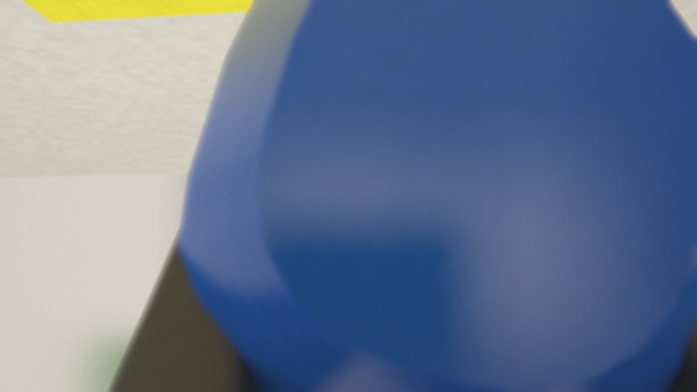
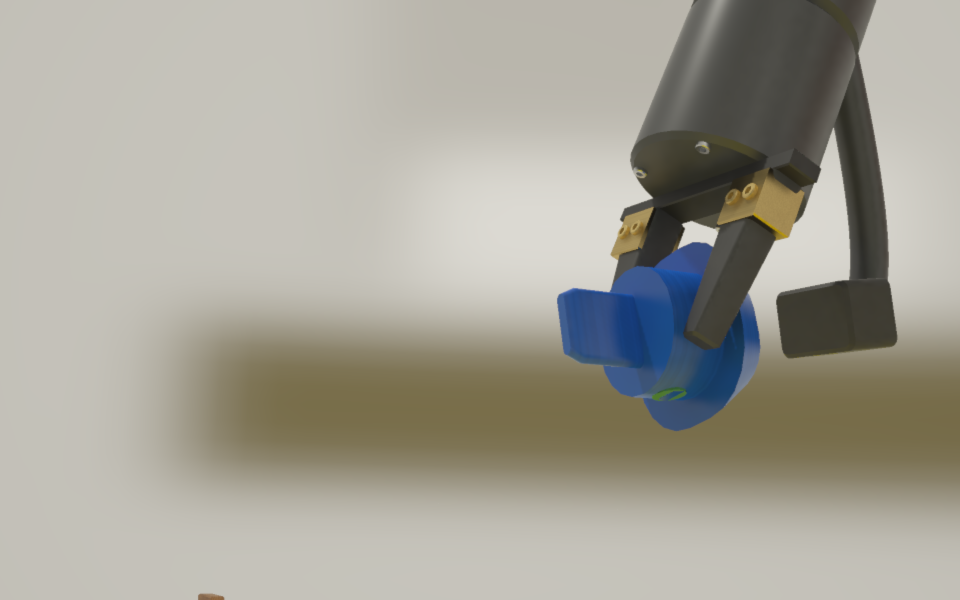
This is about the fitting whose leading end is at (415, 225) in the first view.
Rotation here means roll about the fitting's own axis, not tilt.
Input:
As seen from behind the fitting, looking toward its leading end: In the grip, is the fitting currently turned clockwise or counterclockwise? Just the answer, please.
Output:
clockwise

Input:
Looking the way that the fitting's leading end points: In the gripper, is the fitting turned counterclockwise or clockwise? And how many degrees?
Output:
15° clockwise

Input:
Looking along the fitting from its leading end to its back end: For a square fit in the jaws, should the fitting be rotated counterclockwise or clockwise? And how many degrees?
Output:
15° clockwise
